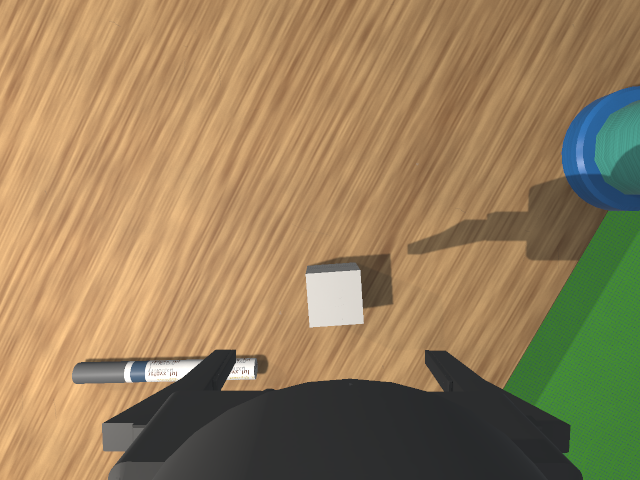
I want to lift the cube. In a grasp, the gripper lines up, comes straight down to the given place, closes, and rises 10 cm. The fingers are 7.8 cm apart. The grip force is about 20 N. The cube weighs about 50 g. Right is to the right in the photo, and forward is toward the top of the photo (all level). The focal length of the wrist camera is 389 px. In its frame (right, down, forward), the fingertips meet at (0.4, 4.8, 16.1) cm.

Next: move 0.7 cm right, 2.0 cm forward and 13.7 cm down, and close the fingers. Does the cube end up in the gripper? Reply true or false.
false

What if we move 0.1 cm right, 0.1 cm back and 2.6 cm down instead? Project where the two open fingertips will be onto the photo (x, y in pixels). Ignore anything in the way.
(249, 337) and (411, 338)

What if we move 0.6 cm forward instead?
(236, 340) and (425, 341)

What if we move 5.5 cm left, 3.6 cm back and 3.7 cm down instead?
(146, 396) and (297, 397)

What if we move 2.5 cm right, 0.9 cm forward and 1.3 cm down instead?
(297, 324) and (473, 324)
